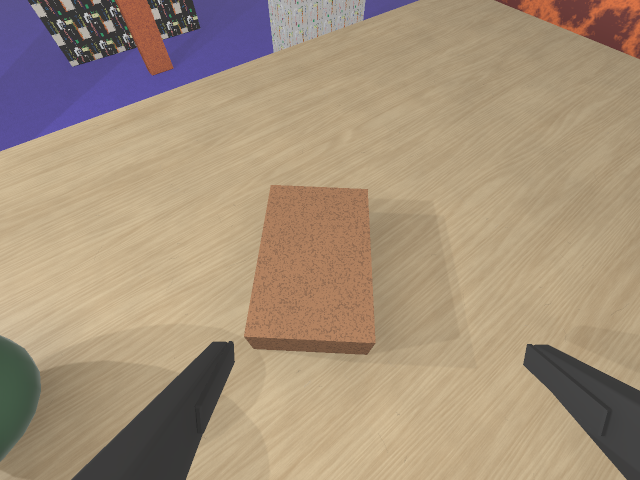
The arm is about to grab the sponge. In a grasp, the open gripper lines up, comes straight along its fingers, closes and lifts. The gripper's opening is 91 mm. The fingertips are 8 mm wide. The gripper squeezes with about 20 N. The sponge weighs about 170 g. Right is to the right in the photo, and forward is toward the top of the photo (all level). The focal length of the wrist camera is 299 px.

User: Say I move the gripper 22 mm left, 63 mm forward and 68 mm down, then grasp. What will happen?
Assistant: It's held firmly, and lifts cleanly.
